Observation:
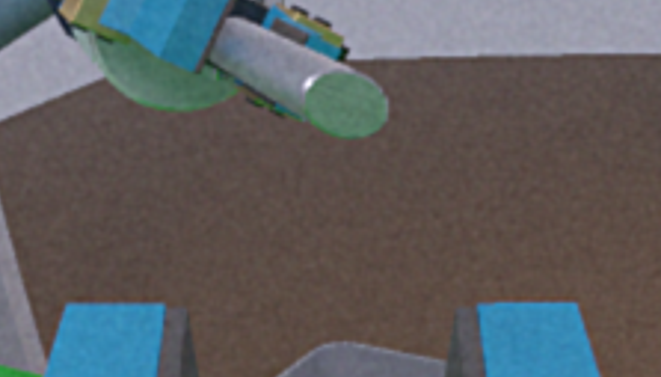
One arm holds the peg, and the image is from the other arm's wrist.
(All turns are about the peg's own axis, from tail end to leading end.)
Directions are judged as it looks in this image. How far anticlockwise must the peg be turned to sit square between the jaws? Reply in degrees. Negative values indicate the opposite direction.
-4
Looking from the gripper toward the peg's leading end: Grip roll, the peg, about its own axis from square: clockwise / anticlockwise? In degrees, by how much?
Clockwise, 4 deg
